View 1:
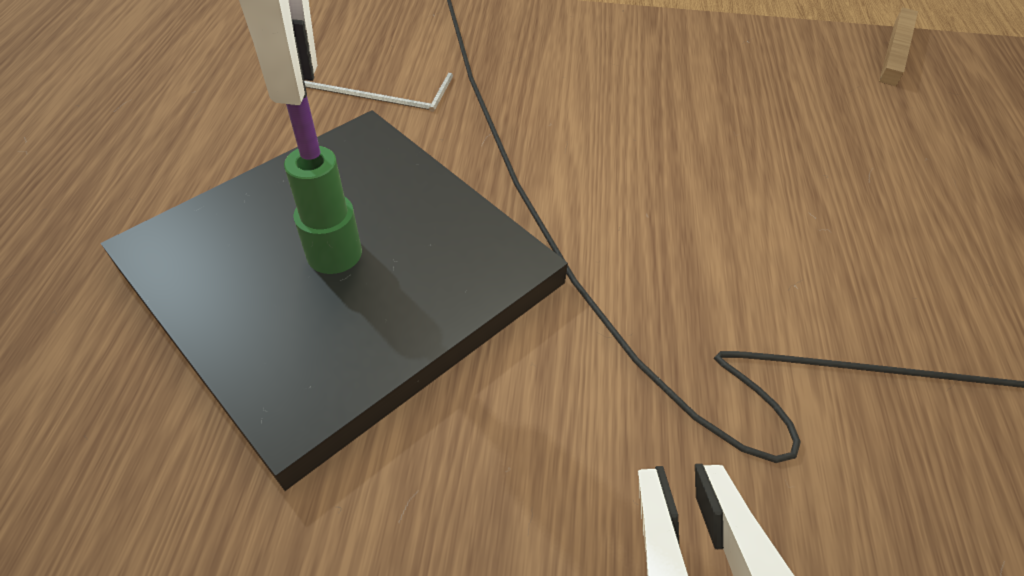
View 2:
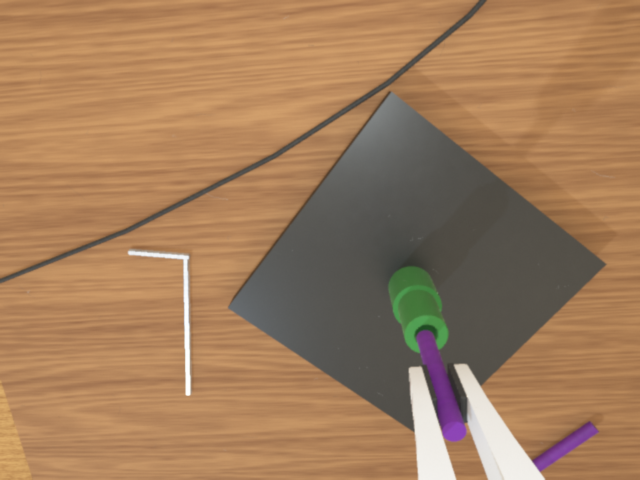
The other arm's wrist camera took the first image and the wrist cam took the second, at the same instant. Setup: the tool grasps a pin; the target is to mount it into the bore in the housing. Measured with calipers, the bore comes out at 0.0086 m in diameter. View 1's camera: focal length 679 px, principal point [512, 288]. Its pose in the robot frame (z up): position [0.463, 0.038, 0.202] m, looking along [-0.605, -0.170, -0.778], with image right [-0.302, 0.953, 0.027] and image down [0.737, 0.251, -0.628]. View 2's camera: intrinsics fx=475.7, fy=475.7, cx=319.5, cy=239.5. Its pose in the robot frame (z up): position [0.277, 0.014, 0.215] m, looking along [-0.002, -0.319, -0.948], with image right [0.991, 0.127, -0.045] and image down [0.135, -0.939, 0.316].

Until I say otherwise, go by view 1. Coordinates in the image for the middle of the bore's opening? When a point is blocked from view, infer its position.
[309, 160]
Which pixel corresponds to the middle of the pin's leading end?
[310, 152]
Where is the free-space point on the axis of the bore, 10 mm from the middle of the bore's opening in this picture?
[303, 135]
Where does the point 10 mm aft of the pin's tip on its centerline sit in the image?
[303, 127]
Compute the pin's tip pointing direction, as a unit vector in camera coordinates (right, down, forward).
[-0.03, 0.63, 0.77]
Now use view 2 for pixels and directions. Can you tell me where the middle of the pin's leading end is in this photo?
[425, 338]
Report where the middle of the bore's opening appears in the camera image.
[426, 335]
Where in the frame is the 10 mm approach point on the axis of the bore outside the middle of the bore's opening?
[431, 349]
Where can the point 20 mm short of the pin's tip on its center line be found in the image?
[434, 369]
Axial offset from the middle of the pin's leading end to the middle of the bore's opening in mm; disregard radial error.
2.6 mm
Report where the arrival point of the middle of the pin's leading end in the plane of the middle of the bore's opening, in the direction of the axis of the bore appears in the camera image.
[424, 334]
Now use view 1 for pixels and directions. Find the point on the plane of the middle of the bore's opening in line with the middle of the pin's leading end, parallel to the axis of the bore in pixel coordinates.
[311, 159]
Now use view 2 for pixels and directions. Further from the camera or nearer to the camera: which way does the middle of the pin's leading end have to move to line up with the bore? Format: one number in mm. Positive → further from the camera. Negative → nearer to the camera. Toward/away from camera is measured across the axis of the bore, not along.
+0.6
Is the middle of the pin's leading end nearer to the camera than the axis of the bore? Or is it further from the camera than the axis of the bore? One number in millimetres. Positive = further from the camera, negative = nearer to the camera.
-0.6
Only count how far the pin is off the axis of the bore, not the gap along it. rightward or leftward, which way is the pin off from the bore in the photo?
leftward
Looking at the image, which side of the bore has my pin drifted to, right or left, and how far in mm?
Left, 0.8 mm
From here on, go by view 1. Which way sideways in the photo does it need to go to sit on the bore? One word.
left
